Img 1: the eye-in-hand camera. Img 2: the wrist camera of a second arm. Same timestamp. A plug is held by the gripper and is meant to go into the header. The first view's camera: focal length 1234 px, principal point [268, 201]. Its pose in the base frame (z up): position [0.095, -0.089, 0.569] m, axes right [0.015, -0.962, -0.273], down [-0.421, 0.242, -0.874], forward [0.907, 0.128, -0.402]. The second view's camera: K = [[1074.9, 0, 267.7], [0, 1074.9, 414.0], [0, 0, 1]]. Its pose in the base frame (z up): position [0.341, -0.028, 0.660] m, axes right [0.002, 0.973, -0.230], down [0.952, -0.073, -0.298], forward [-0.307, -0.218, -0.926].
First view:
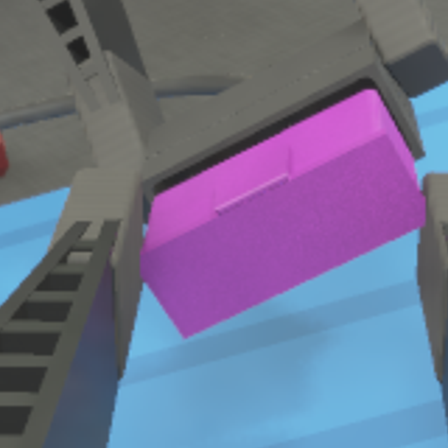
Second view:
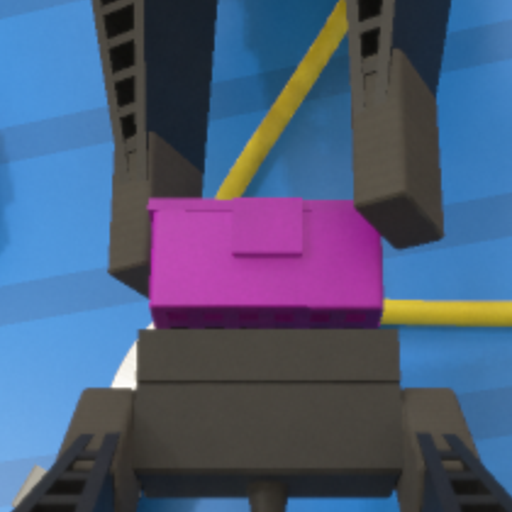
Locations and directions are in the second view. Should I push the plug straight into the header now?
Yes. It's lined up and straight, so guide it straight in.

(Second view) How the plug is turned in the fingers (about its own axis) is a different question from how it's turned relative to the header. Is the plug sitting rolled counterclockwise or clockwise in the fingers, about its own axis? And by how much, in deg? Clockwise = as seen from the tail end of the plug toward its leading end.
counterclockwise, 29°
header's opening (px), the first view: [280, 170]
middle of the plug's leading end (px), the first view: [281, 181]
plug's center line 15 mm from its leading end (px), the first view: [281, 225]
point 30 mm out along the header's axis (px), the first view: [279, 260]
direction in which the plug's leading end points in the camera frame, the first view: [0.02, -0.43, 0.90]
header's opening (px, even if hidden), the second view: [268, 349]
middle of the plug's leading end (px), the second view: [266, 324]
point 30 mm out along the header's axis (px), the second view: [268, 193]
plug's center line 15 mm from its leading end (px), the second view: [267, 245]
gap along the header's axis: 5 mm
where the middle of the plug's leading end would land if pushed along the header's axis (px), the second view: [266, 349]
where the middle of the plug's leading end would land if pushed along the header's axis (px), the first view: [281, 169]

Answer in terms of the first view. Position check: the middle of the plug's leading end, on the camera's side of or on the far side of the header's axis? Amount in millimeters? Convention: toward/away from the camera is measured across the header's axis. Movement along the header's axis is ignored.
0 mm
